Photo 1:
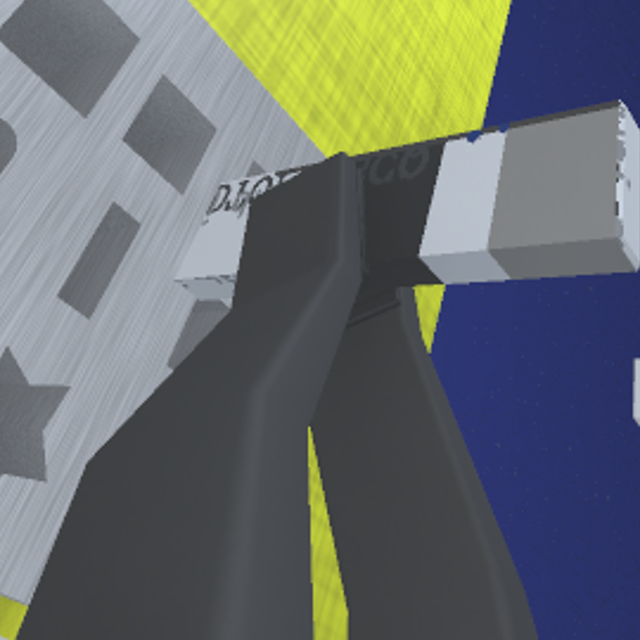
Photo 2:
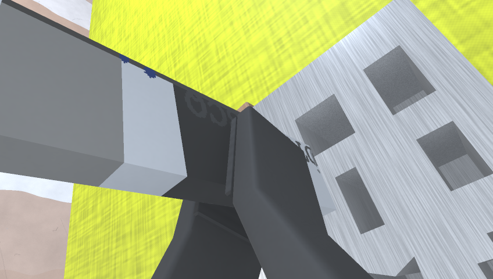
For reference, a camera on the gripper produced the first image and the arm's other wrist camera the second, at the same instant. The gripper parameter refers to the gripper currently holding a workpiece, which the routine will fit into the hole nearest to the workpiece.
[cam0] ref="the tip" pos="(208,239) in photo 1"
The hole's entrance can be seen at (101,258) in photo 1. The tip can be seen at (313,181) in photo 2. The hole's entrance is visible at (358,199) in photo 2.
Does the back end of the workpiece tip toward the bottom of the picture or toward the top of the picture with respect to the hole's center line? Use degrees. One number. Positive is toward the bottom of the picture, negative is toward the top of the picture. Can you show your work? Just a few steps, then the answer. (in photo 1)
Tip at (208,239)
50 mm back along its center line: (412,210)
If it were straight, that would be at (417,215)
The difference has a component of 4.6 px toward the top of the picture
At about 6.21 px/mm, that's 4.6 / 6.21 = 0.7 mm
Its back end leans asin(0.7 / 50) = 1° that way, so its tip points toward the bottom of the picture
=> -1
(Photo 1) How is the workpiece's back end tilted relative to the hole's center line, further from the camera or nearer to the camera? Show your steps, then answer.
Tip at (208,239)
50 mm back along its center line: (412,210)
If it were straight, that would be at (417,215)
The difference has a component of 4.1 px nearer to the camera
At about 3.13 px/mm, that's 4.1 / 3.13 = 1.3 mm
Its back end leans asin(1.3 / 50) = 1° that way, so its tip points further from the camera
=> Nearer
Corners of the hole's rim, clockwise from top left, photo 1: (113,200), (141,224), (89,319), (56,296)
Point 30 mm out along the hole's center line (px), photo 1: (187,248)
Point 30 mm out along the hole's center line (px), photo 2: (325,186)
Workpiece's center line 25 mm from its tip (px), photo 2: (266,165)
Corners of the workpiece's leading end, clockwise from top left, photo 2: (294,158), (309,149), (334,208), (317,216)
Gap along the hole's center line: 36.4 mm
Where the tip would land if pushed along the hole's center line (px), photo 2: (355,197)
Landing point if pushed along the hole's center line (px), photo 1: (102,252)
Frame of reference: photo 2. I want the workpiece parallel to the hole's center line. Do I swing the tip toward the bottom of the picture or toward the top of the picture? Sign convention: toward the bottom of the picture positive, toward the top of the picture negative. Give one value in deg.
1
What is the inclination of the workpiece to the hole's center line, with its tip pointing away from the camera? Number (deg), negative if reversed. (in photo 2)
-1
